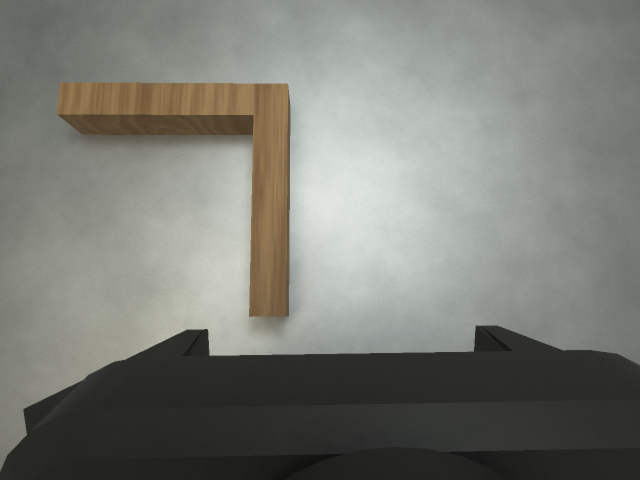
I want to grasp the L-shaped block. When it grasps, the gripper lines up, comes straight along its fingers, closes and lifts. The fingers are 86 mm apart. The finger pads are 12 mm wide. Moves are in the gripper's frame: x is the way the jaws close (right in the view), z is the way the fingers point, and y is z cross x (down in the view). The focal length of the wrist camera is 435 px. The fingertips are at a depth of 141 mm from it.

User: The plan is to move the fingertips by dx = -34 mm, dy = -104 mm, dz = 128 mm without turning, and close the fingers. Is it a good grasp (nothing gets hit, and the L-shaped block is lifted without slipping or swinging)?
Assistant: No.

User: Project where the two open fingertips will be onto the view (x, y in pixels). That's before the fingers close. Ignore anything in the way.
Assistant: (191, 81) and (342, 80)

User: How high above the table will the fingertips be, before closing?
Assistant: 23 mm

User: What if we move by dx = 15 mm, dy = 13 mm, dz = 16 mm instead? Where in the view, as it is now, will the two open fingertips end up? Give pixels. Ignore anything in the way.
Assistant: (263, 360) and (496, 356)

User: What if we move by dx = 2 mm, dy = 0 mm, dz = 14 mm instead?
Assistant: (222, 329) and (464, 326)

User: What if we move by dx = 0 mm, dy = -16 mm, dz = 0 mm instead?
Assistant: (206, 300) and (476, 297)

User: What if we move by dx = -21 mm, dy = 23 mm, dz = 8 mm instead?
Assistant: (158, 400) and (403, 396)

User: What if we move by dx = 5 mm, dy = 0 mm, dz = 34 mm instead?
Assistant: (242, 310) and (456, 308)

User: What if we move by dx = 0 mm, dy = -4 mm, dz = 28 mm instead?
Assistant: (225, 305) and (447, 303)
